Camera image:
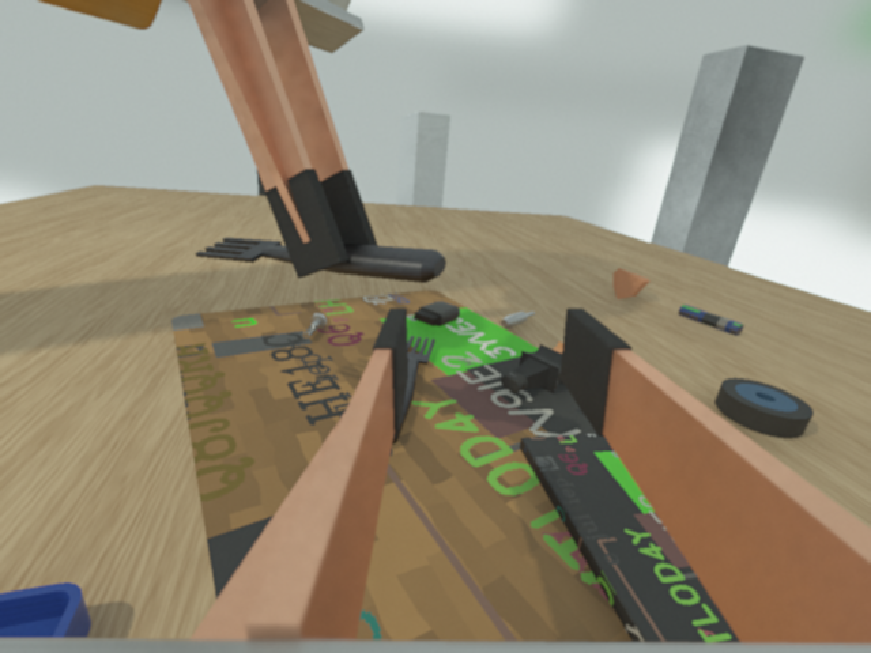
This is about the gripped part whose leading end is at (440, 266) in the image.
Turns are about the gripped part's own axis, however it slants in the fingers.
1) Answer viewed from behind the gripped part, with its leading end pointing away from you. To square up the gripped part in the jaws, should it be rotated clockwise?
no
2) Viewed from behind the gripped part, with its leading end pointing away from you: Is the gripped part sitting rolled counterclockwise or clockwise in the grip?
clockwise
